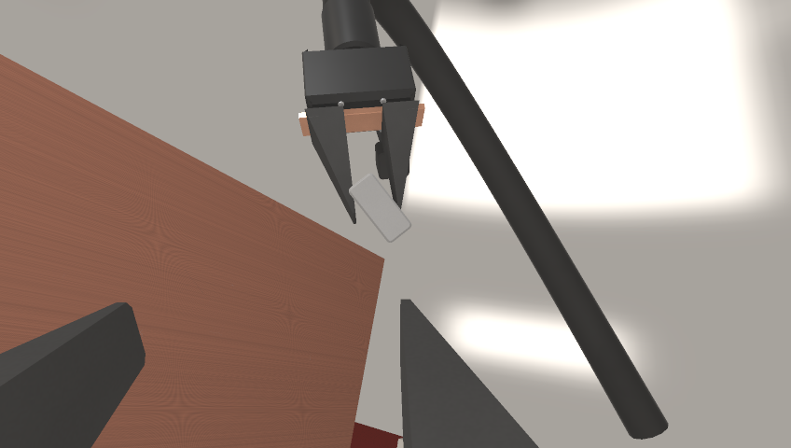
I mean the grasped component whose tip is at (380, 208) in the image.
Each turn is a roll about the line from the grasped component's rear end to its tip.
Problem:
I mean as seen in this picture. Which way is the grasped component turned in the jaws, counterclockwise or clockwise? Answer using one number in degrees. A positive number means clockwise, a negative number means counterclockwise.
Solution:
-32

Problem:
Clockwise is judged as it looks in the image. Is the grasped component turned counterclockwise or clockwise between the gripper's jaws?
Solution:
counterclockwise

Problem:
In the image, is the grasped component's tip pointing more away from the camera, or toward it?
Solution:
toward
